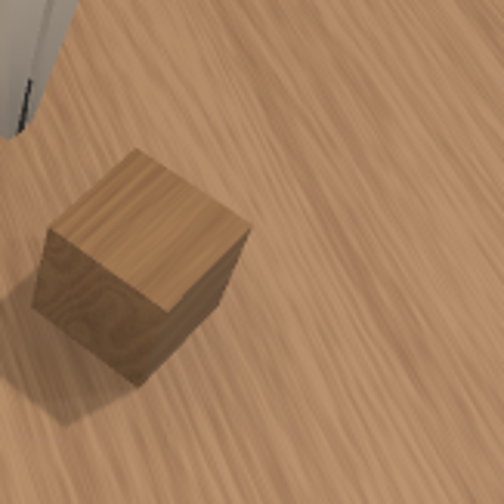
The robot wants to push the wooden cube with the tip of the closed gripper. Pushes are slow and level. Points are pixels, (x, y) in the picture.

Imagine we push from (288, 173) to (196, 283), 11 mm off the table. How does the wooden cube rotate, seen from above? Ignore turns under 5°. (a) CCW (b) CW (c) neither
b
